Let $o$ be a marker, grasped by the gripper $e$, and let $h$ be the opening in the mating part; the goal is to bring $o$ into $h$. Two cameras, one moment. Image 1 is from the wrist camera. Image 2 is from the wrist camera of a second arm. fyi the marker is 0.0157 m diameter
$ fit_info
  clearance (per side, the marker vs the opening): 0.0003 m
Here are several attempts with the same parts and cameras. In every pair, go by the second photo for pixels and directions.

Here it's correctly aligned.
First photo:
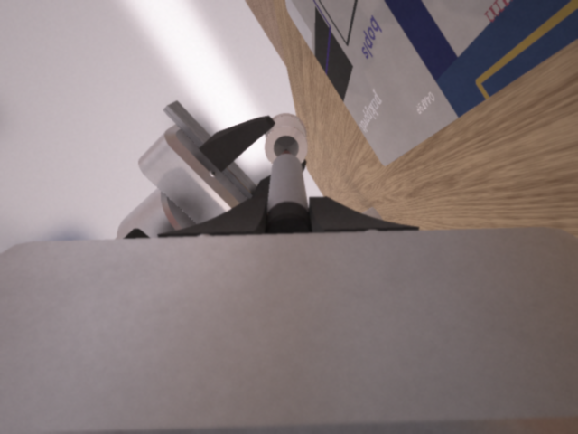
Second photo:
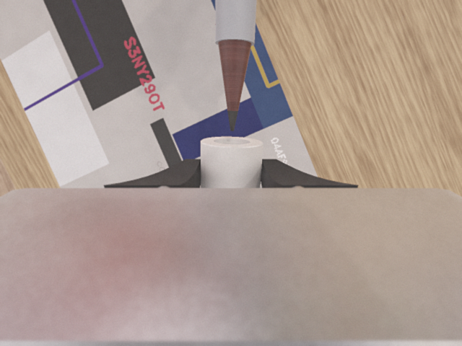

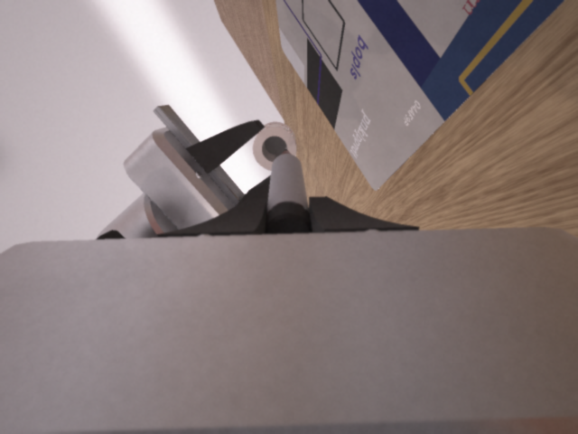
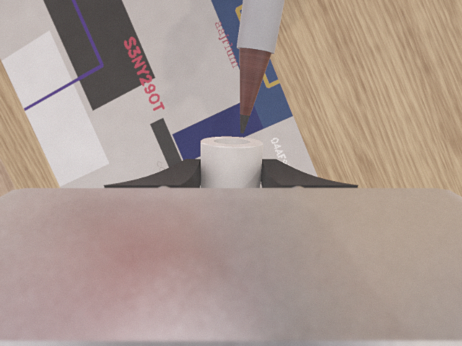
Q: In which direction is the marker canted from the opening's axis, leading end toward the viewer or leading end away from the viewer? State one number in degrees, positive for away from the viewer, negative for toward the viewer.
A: +5.6
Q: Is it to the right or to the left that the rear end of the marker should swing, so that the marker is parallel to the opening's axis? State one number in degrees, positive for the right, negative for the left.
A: -6.7

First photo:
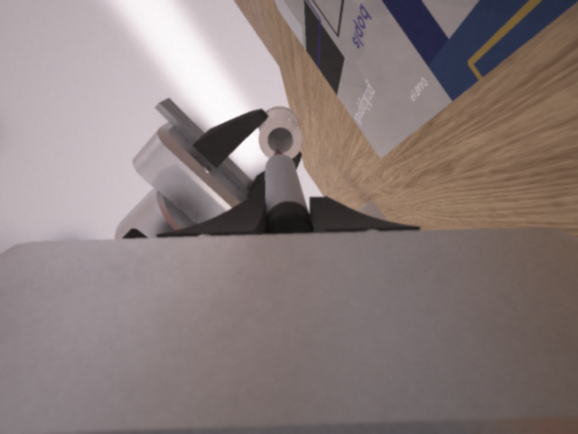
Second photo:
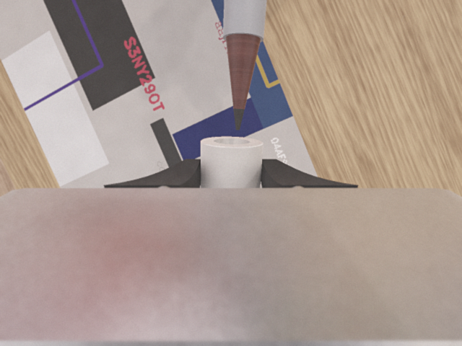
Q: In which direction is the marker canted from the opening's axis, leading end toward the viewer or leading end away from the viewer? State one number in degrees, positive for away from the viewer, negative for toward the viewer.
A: -1.7
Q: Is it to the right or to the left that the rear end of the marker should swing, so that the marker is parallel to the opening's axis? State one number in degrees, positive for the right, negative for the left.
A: -1.3

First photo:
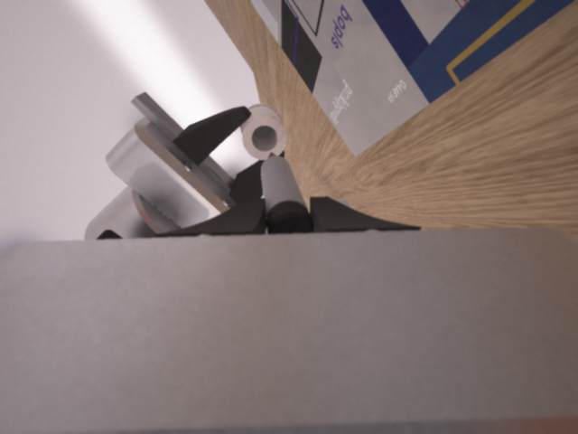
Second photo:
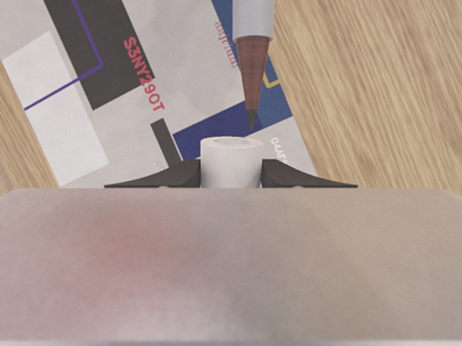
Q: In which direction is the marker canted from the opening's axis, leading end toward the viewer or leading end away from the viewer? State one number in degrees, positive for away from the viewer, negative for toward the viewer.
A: -0.3
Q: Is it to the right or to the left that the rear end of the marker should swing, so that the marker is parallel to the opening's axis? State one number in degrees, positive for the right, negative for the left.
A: +2.2

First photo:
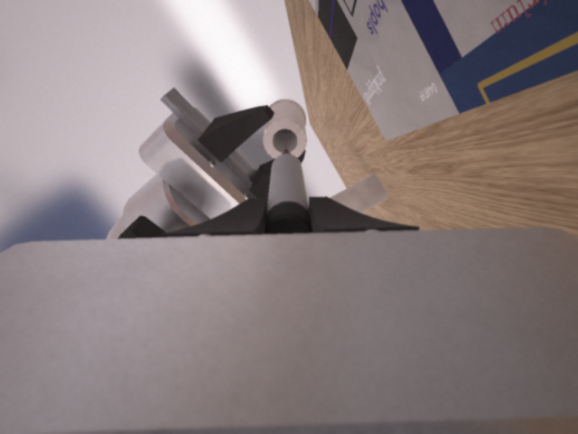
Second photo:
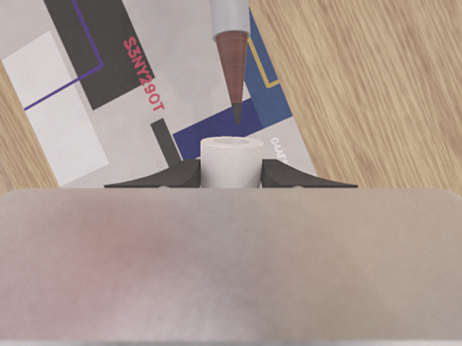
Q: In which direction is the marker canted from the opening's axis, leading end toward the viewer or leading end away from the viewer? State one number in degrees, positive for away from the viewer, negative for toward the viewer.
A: -6.0
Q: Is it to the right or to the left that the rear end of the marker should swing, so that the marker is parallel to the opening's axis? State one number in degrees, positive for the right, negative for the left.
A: +6.7
